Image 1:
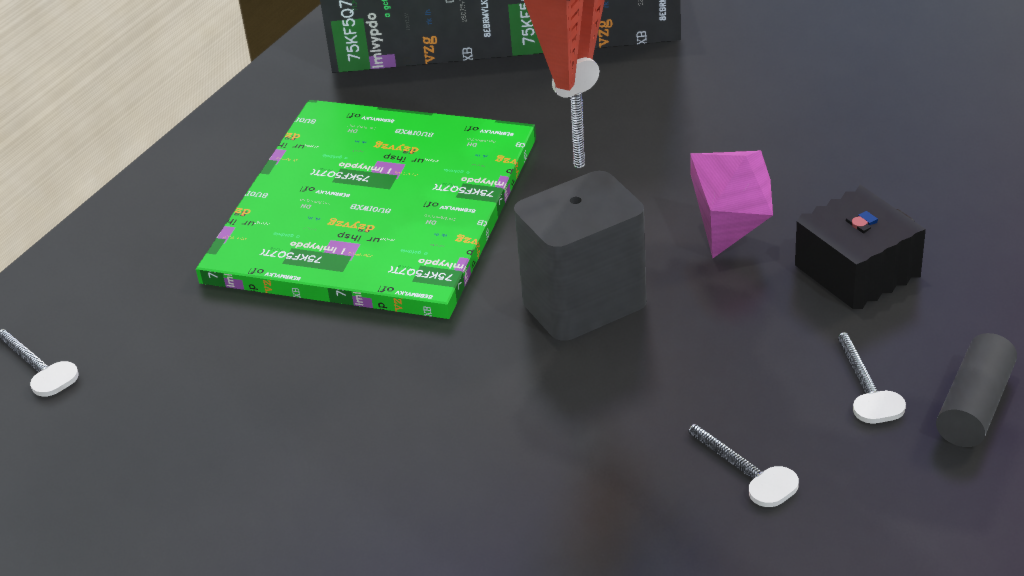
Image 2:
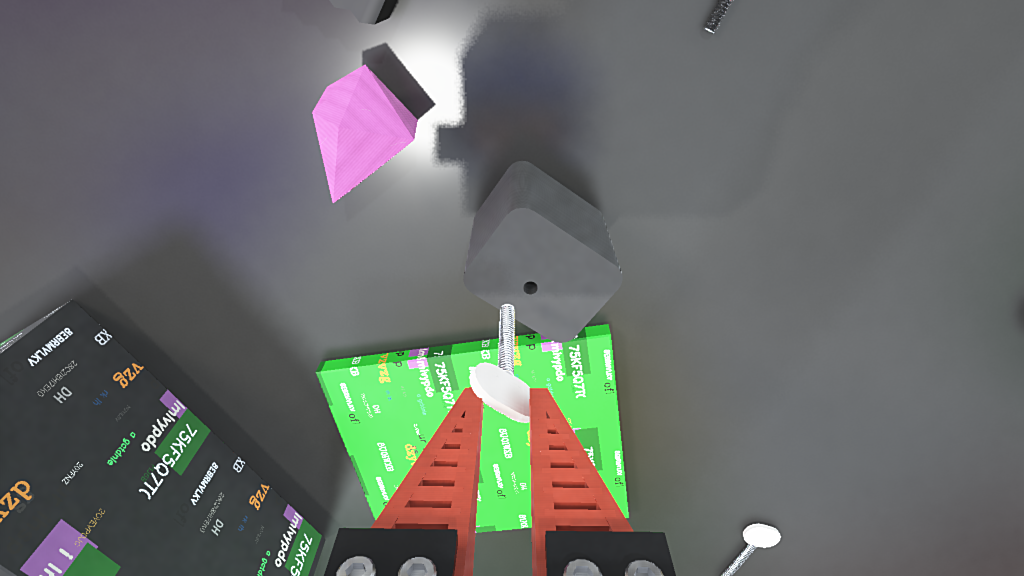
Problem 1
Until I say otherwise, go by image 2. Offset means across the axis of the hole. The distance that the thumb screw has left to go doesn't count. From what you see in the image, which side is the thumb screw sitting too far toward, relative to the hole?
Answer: The left

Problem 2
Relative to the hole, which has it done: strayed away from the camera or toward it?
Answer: away

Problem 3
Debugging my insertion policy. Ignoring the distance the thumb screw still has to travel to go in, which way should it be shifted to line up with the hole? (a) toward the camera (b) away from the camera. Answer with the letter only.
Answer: a
